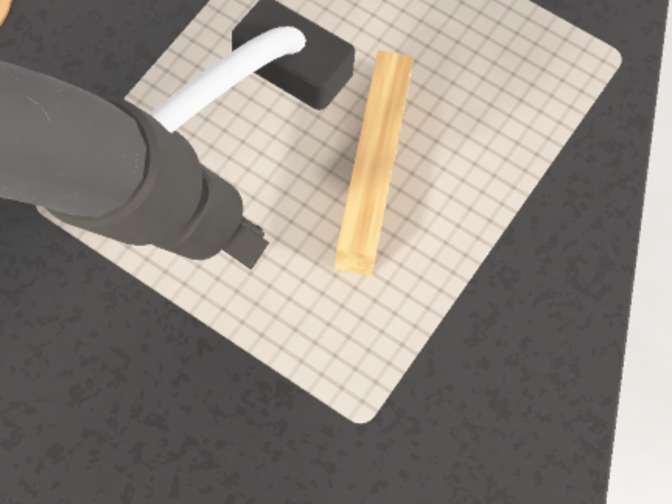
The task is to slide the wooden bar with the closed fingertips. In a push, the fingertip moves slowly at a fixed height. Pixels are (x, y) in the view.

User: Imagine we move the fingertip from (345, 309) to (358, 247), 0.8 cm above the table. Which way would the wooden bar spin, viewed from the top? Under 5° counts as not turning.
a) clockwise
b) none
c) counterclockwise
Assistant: b
